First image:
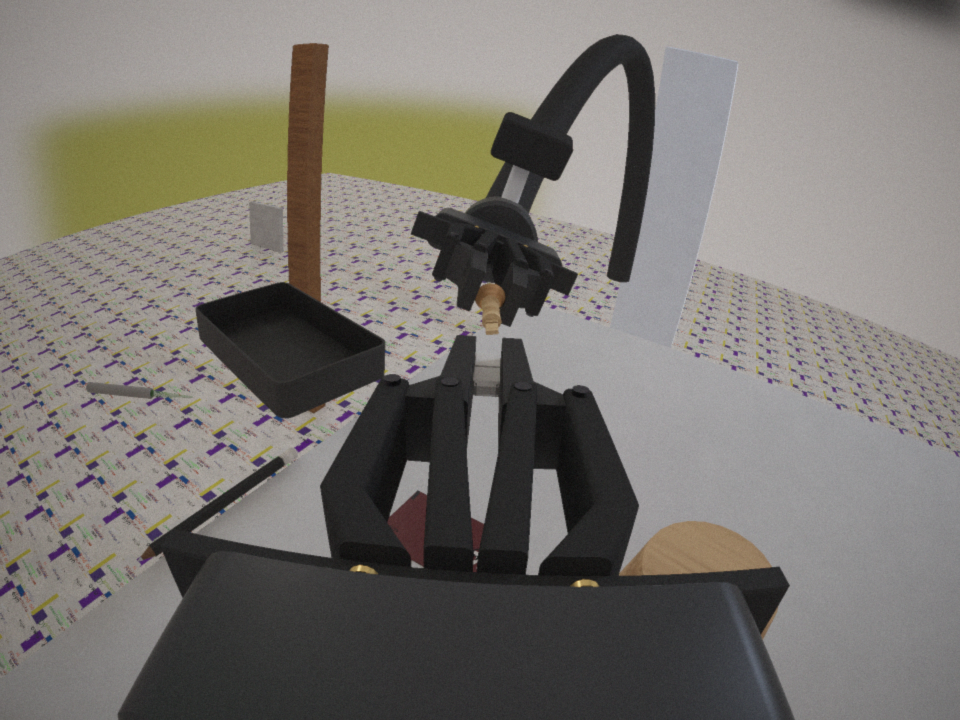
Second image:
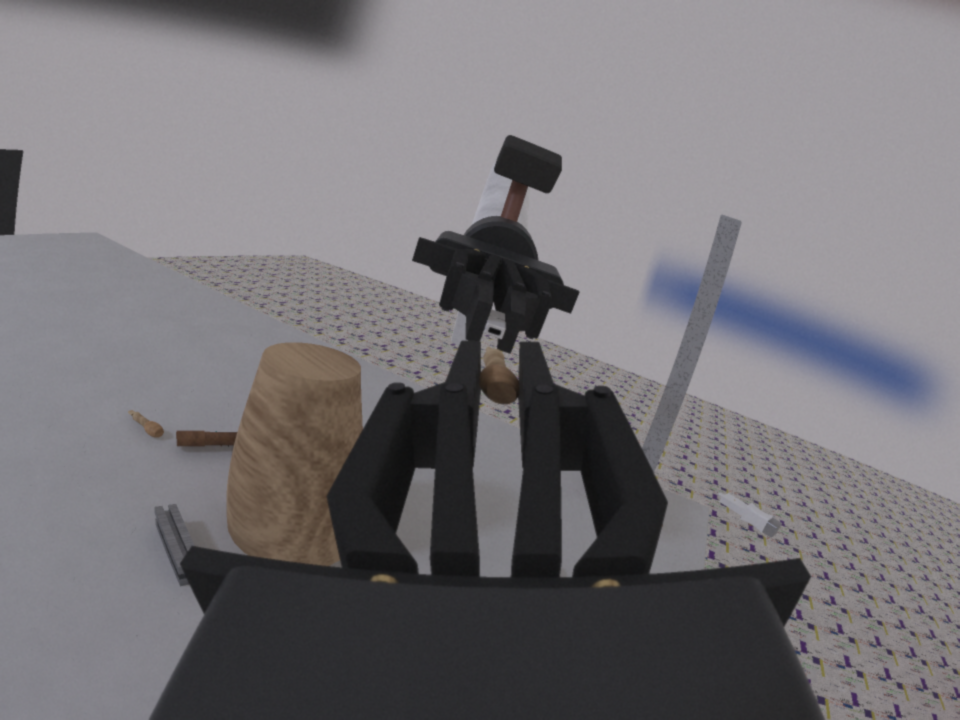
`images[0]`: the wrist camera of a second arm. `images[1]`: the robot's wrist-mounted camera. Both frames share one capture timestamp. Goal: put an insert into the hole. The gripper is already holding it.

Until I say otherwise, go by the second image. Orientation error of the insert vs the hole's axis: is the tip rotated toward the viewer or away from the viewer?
Away
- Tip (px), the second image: [492, 350]
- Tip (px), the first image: [492, 332]

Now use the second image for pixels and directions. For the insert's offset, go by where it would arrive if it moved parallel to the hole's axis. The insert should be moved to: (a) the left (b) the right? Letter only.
b

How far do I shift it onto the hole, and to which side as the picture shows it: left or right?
0.8 mm to the right
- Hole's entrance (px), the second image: [494, 331]
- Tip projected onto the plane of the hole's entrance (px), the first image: [491, 358]
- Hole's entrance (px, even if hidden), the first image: [487, 360]
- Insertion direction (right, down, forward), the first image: [-0.04, 0.38, -0.92]
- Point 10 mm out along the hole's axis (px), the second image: [494, 339]

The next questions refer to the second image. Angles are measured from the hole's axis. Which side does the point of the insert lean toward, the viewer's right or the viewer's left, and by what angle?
The viewer's left, 4°

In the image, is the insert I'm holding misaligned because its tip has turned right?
No
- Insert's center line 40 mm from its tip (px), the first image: [489, 295]
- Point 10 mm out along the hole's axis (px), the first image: [488, 349]
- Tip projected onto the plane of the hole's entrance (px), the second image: [493, 329]
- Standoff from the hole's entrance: 26.4 mm

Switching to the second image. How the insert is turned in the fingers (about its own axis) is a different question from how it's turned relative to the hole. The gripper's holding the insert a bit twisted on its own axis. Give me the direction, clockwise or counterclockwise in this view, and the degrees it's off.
Clockwise, 26°

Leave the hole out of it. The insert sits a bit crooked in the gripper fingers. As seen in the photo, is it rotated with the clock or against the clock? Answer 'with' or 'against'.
with
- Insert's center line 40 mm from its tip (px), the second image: [500, 386]
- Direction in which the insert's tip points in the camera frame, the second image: [-0.04, -0.30, 0.95]
